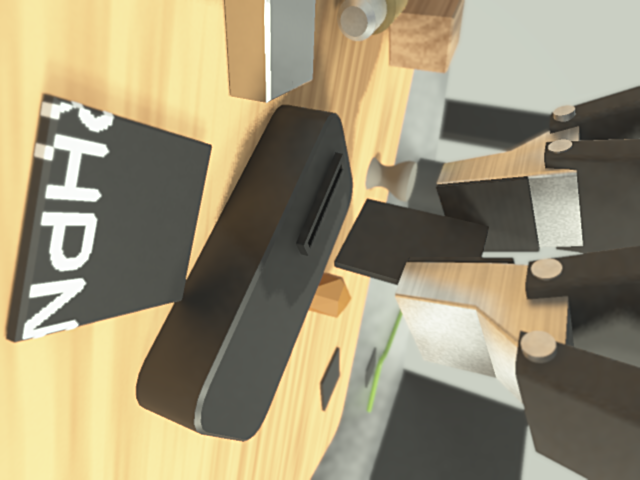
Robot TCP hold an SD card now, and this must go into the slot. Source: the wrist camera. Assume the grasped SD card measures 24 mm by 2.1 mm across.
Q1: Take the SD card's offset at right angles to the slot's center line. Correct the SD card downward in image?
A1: No

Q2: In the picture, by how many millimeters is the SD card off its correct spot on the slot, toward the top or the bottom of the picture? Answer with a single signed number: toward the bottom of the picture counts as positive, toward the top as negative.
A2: +5.1 mm
